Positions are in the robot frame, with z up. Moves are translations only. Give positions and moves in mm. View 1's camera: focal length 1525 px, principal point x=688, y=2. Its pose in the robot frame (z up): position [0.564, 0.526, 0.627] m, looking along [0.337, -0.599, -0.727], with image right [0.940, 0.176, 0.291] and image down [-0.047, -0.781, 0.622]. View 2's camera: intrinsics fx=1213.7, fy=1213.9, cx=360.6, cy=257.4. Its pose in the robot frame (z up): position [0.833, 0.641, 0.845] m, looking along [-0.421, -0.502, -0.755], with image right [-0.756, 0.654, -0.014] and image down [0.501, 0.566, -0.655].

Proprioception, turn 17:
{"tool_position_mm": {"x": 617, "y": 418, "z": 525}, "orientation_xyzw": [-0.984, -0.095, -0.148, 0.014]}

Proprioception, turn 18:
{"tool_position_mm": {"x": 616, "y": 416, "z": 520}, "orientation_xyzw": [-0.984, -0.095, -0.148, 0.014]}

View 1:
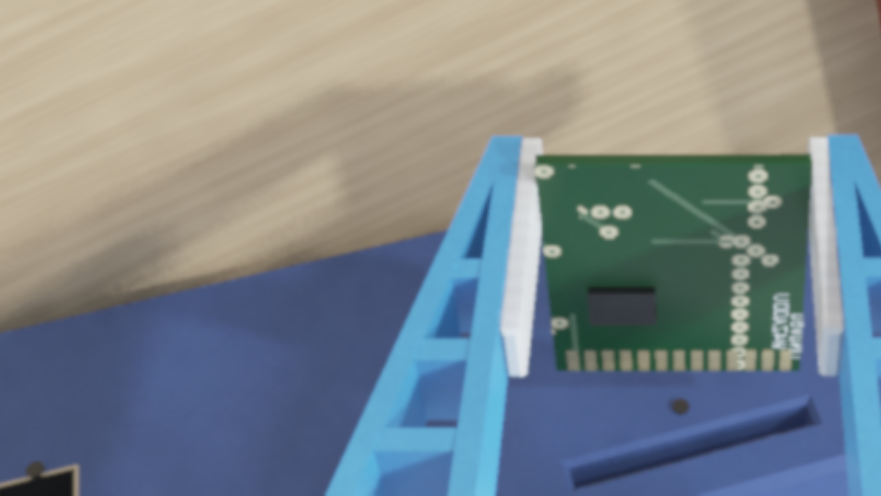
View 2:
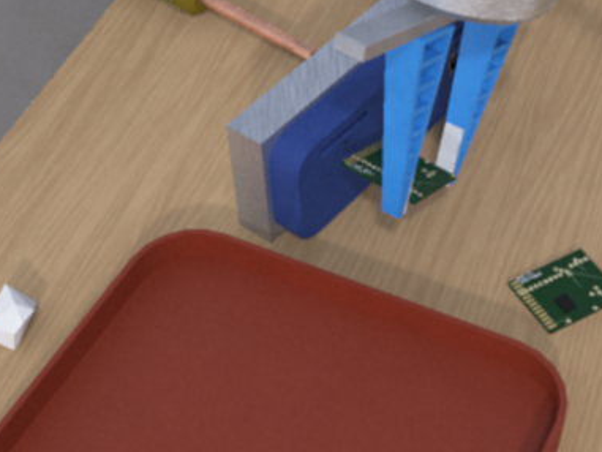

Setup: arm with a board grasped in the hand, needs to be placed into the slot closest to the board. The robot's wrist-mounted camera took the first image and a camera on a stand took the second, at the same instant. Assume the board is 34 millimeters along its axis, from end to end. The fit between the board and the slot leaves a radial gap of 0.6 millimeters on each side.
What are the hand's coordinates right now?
{"x": 616, "y": 416, "z": 520}
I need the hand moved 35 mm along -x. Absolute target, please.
{"x": 581, "y": 416, "z": 520}
